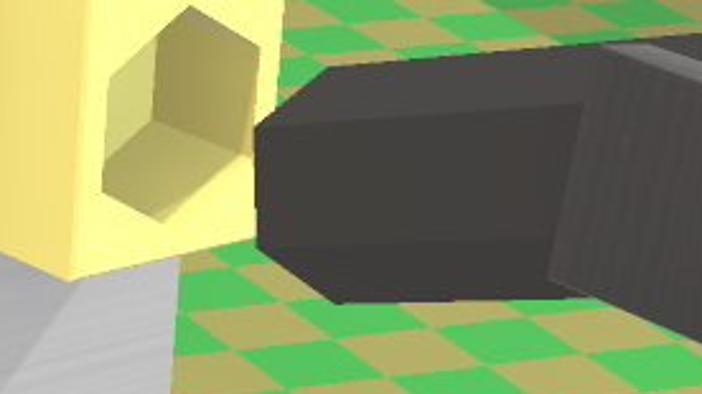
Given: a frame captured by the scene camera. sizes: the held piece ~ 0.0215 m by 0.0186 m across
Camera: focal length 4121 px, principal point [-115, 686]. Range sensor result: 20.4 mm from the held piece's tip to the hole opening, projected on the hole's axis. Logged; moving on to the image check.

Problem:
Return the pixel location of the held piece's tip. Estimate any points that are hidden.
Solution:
[331, 185]
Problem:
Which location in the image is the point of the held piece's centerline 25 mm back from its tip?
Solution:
[528, 174]
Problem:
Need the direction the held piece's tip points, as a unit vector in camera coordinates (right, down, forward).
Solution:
[-0.59, -0.06, 0.80]
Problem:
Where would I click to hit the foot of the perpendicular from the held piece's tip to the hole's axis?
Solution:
[331, 177]
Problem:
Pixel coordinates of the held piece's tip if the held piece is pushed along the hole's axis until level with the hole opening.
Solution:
[181, 127]
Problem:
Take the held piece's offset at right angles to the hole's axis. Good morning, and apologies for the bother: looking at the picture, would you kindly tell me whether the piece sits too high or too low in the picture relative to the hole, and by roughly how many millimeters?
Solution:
Too low, by 0.7 mm
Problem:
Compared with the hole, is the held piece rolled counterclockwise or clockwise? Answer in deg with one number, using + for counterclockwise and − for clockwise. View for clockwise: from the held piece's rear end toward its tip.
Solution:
-8.2
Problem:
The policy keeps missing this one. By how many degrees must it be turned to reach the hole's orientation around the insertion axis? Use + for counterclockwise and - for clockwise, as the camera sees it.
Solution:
8.2°
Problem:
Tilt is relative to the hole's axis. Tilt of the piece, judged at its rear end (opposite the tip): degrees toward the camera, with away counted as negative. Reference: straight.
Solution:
8.0°
